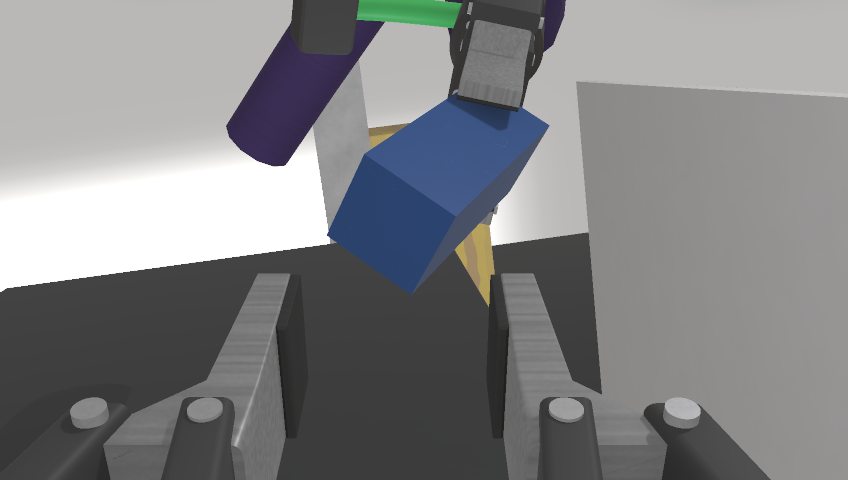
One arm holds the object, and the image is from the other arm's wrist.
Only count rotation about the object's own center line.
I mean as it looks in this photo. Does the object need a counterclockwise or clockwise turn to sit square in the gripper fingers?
counterclockwise
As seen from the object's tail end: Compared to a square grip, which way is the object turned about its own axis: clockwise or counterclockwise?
counterclockwise
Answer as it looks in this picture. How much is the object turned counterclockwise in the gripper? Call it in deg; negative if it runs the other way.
-16
